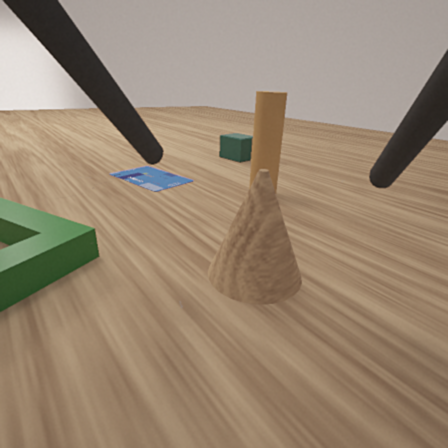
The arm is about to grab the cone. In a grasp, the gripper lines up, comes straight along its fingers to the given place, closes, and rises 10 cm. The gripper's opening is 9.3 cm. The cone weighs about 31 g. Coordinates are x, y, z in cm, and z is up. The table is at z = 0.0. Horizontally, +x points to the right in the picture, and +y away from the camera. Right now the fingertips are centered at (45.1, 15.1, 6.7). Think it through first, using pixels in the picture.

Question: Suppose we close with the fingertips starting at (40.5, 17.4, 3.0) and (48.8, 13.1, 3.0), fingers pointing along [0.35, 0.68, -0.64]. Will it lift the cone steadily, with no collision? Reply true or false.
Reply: Open fingertips: (168, 217) and (337, 261)
Their height above the table: 3.0 cm
Way in: clear.
The fingers overlap it by 0.3 cm from their tips.
They only catch its edge, so the first finger pushes it aside.
Answer: false
